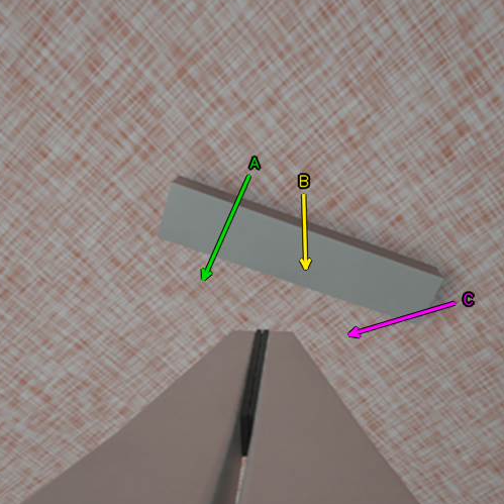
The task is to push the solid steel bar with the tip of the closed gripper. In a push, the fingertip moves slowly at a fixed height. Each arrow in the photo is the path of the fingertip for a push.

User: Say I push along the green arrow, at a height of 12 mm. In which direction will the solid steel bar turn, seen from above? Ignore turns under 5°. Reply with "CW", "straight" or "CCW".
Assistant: CCW
